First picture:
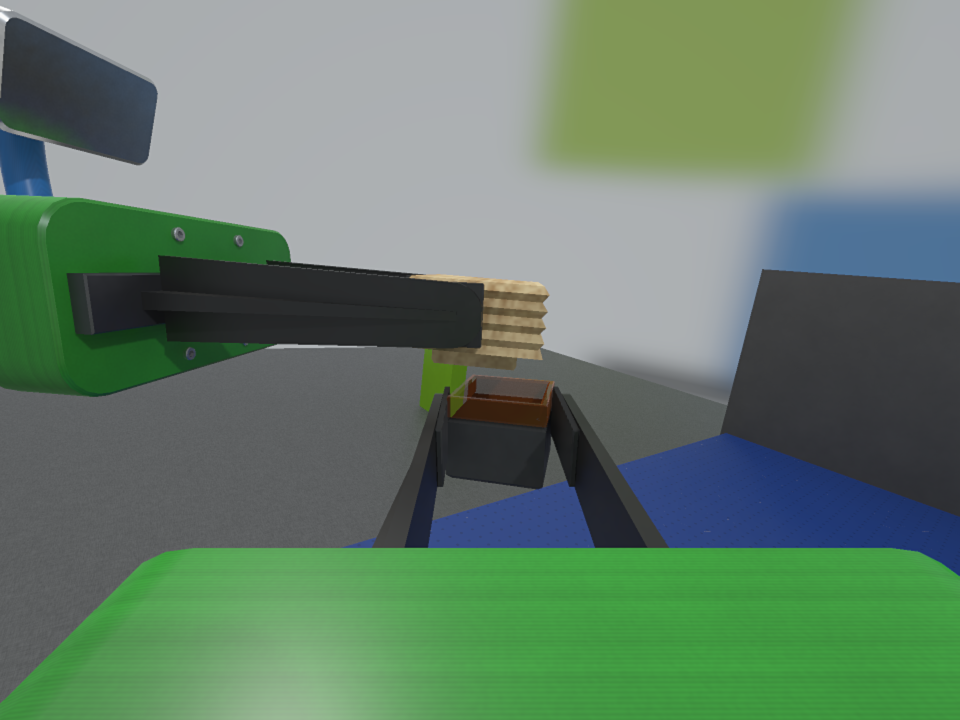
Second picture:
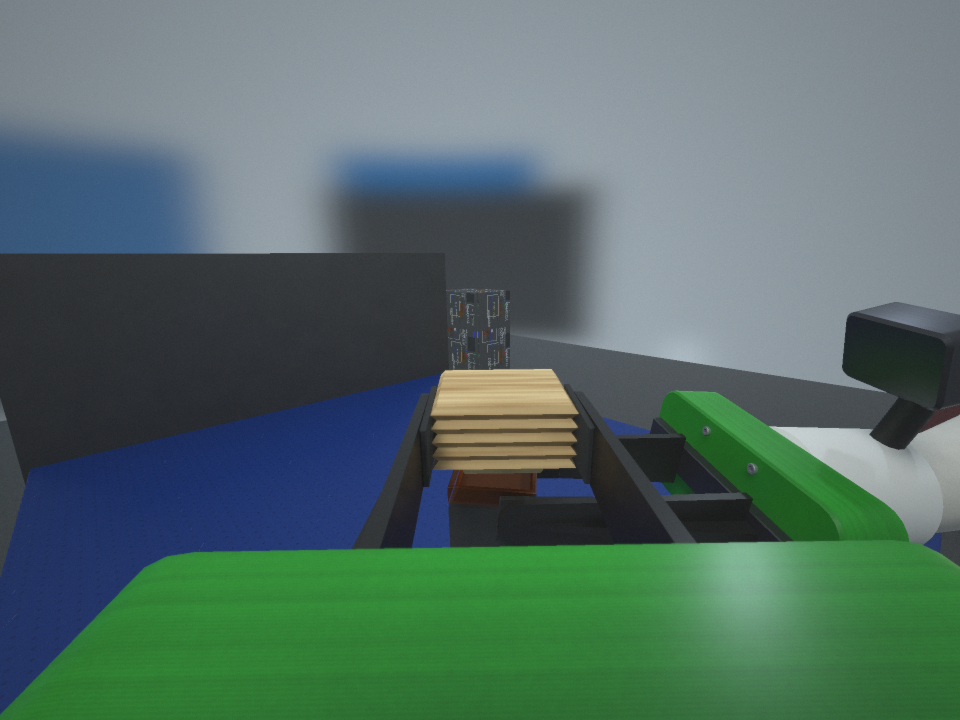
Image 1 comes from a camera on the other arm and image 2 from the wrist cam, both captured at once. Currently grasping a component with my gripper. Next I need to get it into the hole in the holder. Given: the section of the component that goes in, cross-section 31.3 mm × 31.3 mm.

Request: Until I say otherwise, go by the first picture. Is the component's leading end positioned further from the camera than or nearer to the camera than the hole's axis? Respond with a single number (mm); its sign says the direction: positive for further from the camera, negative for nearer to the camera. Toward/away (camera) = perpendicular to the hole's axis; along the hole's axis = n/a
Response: -1

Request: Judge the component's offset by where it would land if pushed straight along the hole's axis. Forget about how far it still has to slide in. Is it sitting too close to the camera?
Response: Yes

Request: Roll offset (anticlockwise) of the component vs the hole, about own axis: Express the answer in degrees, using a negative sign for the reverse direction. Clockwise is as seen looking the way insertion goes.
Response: 8.4

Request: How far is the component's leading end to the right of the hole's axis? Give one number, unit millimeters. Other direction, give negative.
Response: -12

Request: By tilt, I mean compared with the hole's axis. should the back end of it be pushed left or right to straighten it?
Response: left

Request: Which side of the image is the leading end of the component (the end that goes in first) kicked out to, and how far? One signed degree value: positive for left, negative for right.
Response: 3.1°

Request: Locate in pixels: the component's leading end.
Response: [477, 358]

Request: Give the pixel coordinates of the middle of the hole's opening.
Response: [504, 388]

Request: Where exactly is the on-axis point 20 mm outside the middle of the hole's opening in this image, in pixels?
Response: [506, 339]

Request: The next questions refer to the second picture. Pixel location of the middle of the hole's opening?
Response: [495, 465]

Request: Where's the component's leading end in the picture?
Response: [500, 455]

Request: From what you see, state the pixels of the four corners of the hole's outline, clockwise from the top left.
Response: [467, 445], [531, 449], [529, 488], [454, 483]

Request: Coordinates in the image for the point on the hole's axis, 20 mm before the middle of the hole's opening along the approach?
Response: [495, 426]

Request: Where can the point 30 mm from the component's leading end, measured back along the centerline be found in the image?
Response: [500, 388]

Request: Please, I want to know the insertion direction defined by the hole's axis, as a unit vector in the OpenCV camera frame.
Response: [0.02, 0.95, 0.32]

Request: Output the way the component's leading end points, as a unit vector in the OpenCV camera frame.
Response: [0.01, 0.96, 0.27]

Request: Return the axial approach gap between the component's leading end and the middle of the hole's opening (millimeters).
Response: 12 mm

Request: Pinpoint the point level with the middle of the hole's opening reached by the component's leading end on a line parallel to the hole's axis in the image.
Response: [500, 479]

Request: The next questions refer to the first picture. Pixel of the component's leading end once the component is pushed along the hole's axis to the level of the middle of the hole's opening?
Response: [476, 387]

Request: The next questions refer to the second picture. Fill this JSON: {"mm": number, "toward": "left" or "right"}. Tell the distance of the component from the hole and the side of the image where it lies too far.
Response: {"mm": 2, "toward": "right"}
